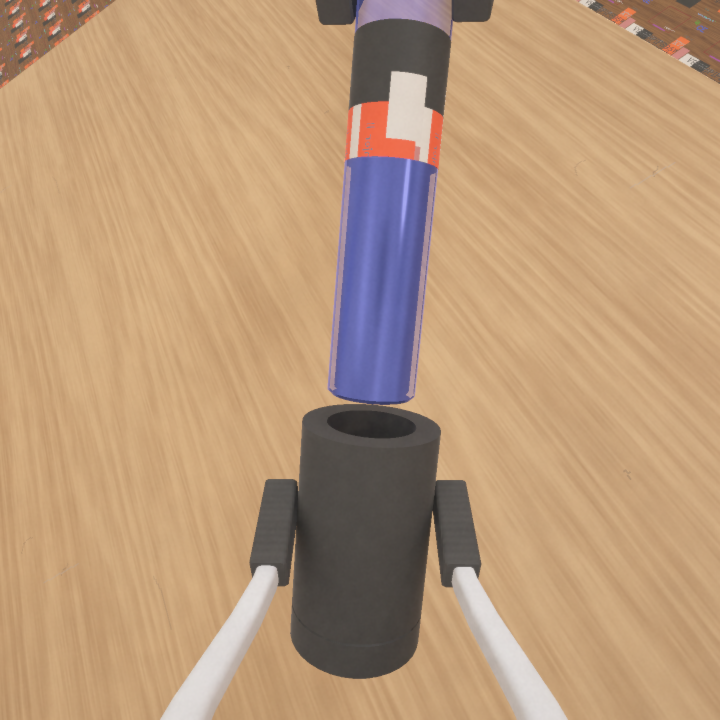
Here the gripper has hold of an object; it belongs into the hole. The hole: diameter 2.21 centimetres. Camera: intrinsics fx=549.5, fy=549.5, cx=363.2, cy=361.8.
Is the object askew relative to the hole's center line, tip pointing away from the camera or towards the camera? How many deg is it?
2.4° towards

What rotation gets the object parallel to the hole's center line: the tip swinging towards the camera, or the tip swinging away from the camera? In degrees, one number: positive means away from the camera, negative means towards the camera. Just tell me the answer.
2.4

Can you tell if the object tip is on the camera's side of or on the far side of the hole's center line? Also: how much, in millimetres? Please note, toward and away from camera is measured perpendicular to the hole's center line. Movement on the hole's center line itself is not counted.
2 mm to the camera's side

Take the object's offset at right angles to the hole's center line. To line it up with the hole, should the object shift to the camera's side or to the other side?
the other side

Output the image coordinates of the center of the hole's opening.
(371,423)

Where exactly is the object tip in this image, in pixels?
(370,395)

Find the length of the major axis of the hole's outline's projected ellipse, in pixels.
89

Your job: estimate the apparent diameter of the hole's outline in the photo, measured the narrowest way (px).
27

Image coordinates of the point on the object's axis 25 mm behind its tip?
(380,290)

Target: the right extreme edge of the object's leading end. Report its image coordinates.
(410,398)

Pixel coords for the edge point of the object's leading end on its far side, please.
(371,387)

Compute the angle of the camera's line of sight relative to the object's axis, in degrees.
77.7

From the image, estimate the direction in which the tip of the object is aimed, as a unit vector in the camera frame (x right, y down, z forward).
[-0.09, 0.98, 0.16]

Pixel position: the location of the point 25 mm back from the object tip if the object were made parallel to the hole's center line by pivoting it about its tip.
(379,291)
